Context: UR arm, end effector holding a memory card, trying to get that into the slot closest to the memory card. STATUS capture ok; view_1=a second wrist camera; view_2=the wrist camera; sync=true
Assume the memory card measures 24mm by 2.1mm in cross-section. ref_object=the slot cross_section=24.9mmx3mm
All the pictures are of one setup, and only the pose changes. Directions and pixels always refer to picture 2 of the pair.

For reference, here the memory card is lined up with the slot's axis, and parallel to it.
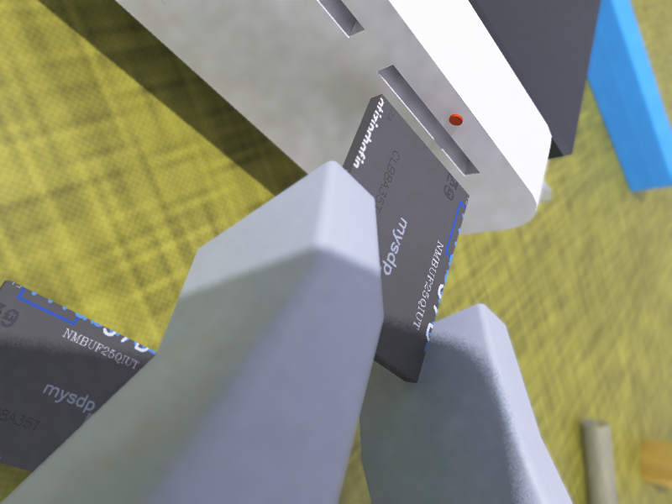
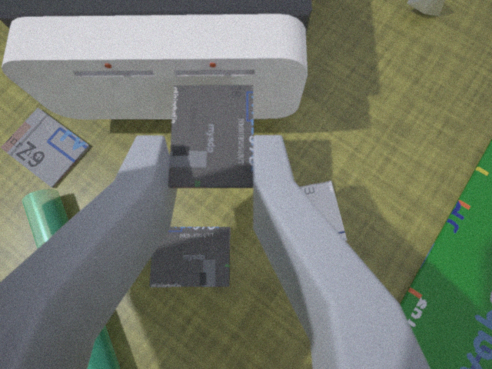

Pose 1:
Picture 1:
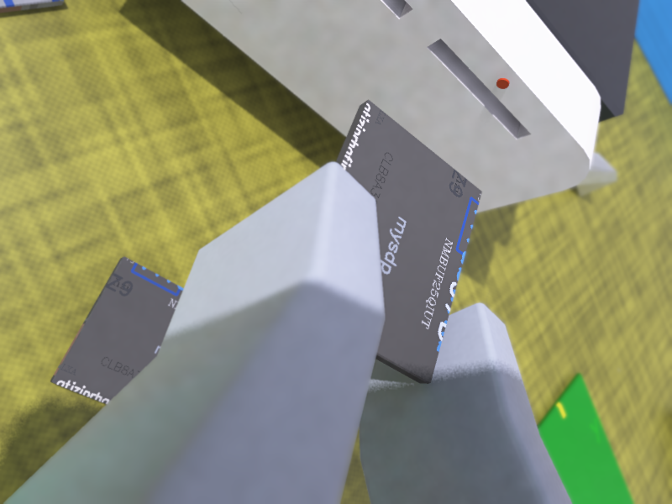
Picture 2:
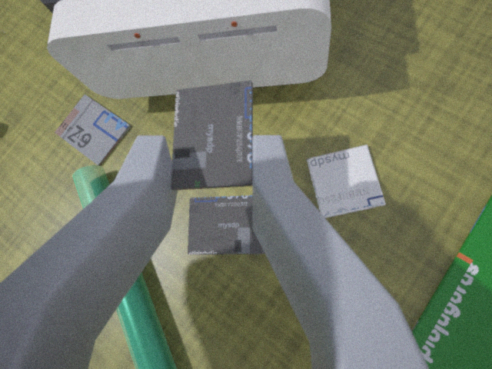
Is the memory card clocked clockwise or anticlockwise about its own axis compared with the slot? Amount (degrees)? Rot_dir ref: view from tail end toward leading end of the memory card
anticlockwise, 4 deg

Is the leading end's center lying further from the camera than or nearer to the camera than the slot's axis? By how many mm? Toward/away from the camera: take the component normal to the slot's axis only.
further, 2.3 mm

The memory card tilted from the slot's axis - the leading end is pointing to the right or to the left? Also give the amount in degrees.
0 deg

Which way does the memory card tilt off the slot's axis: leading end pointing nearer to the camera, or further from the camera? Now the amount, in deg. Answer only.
0 deg
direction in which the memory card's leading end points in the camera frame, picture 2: [0.00, -0.97, 0.25]

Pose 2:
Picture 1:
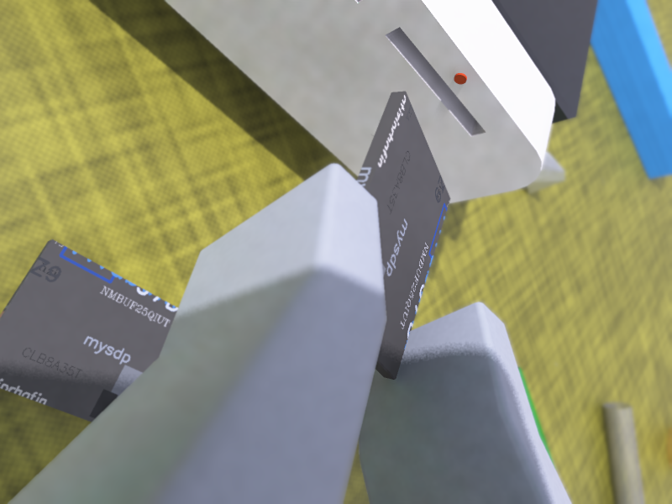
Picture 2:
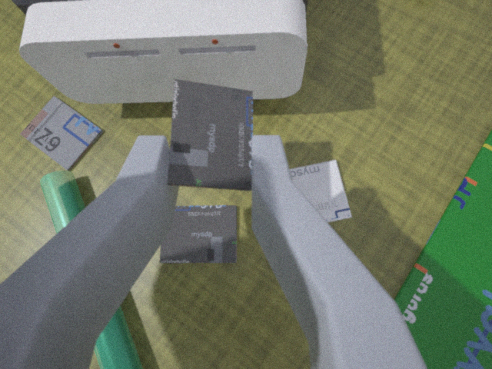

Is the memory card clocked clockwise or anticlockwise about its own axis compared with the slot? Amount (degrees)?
clockwise, 19 deg

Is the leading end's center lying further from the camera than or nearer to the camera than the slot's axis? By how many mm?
nearer, 1.8 mm

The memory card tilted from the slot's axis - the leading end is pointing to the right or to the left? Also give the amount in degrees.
0 deg

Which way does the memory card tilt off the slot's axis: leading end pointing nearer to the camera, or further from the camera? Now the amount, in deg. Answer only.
0 deg
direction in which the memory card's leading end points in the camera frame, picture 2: [0.01, -0.97, 0.25]

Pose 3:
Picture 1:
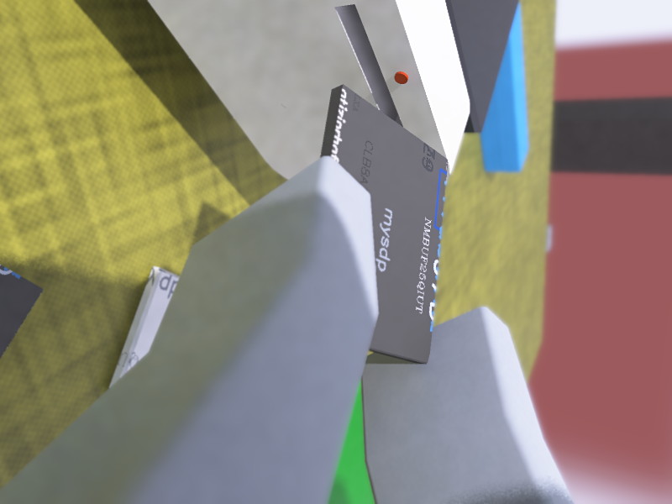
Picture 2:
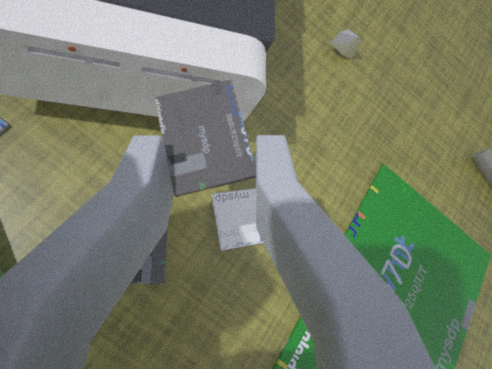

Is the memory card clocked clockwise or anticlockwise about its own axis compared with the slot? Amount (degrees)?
anticlockwise, 19 deg

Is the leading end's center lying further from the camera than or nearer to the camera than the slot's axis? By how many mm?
nearer, 4.0 mm

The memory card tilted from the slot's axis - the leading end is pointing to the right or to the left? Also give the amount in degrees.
left, 14 deg

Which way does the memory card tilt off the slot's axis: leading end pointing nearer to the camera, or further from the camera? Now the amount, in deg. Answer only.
further, 5 deg
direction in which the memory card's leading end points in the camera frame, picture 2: [-0.25, -0.93, 0.27]

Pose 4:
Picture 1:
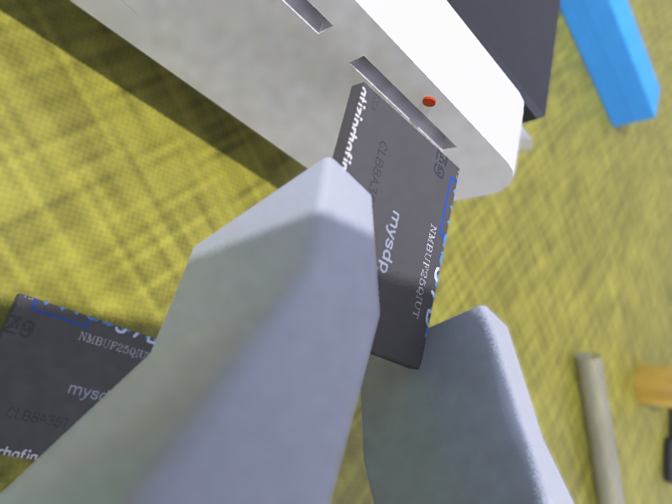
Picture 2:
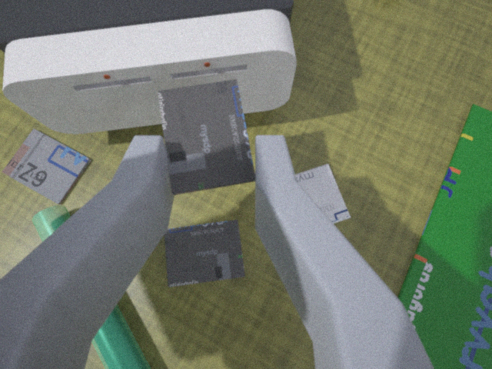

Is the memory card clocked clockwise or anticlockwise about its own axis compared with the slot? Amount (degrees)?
clockwise, 2 deg

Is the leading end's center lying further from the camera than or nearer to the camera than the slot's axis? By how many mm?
nearer, 5.0 mm

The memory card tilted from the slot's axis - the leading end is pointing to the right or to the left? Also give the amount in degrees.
left, 3 deg

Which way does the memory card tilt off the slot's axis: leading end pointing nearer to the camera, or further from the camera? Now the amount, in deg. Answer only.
nearer, 2 deg
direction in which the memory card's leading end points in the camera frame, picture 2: [-0.18, -0.96, 0.20]
